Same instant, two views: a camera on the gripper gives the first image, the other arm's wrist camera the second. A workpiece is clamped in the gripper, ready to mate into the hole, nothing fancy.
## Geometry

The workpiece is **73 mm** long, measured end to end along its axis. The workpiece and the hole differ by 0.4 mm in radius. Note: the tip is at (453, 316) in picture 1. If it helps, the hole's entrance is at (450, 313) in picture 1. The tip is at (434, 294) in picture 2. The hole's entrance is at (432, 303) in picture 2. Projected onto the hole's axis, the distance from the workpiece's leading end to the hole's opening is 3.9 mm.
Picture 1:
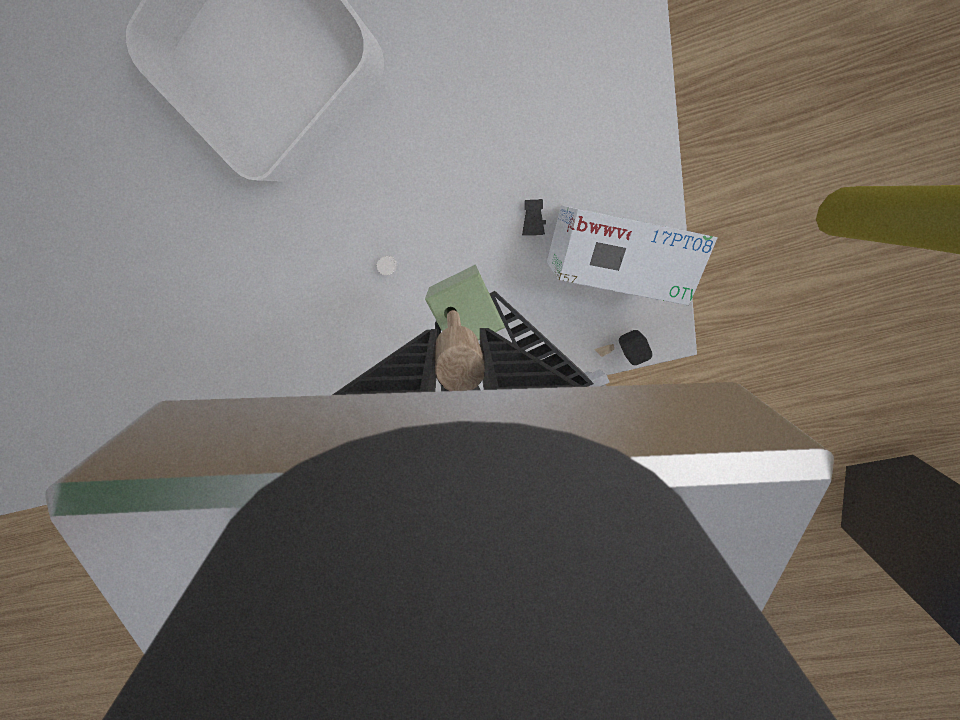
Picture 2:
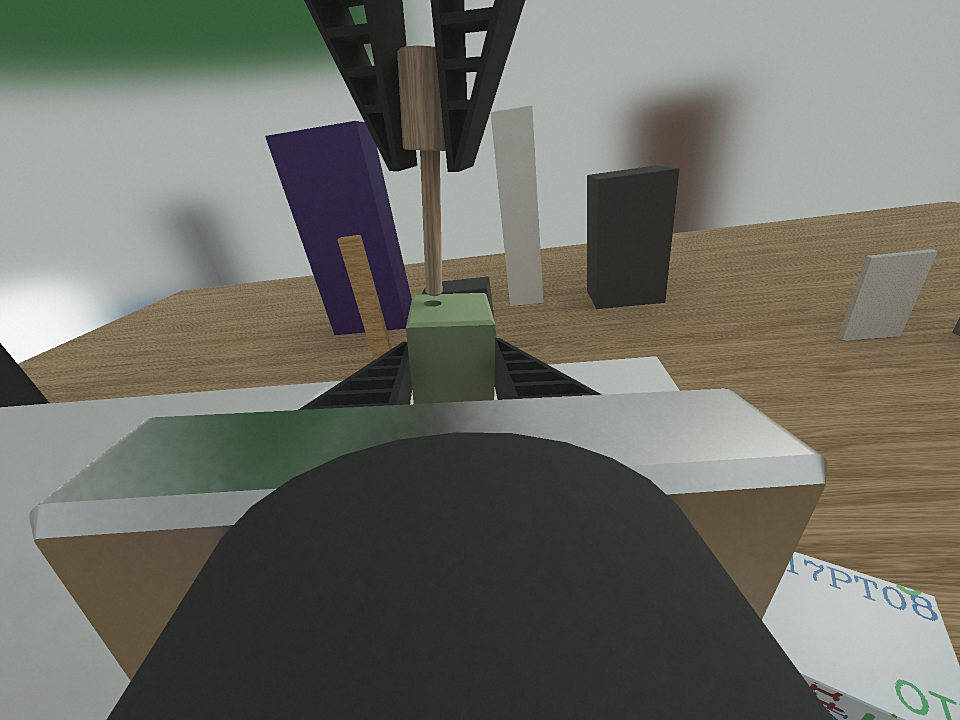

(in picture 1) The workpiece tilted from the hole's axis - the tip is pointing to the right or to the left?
Left

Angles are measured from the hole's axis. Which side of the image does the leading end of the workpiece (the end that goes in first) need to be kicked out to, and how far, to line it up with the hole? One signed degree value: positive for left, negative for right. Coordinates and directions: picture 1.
-2.1°
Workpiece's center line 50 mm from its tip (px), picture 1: (457, 348)
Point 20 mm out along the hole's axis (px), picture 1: (450, 323)
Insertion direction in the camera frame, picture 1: [-0.06, -0.35, 0.93]
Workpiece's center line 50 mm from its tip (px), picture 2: (429, 142)
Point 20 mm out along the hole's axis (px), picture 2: (428, 250)
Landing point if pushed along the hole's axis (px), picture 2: (434, 304)
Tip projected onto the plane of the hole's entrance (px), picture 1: (453, 314)
